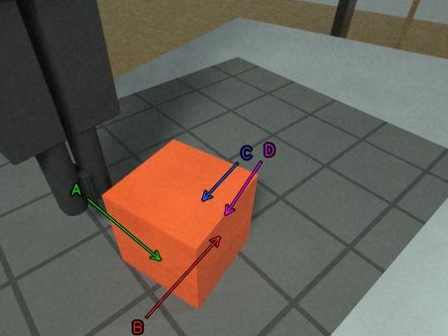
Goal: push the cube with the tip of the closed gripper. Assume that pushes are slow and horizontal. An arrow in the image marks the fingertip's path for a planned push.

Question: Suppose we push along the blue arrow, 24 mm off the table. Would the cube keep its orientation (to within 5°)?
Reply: Yes
